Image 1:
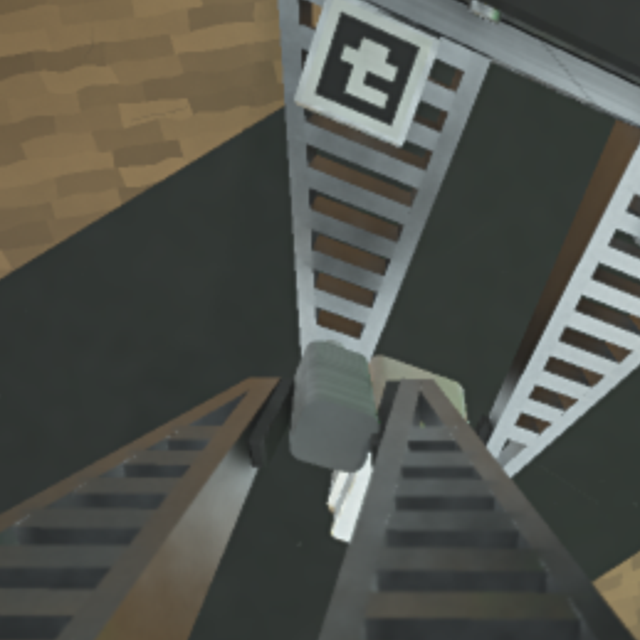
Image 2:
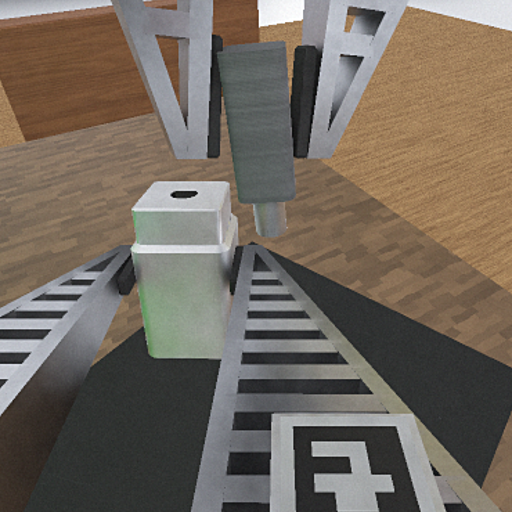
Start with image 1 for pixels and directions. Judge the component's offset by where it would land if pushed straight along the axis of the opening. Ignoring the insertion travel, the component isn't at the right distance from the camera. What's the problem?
It's too close to the camera.
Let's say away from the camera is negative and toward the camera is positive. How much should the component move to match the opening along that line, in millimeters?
-29.3 mm
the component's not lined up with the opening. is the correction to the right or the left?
to the right
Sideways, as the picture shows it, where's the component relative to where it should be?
Too far left
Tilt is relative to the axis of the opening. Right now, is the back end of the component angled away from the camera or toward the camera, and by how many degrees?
Toward the camera, 4 degrees
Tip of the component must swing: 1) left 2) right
2
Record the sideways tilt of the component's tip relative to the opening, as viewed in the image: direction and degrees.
Left, 6°
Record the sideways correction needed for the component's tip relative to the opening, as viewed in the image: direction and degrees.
Right, 6°
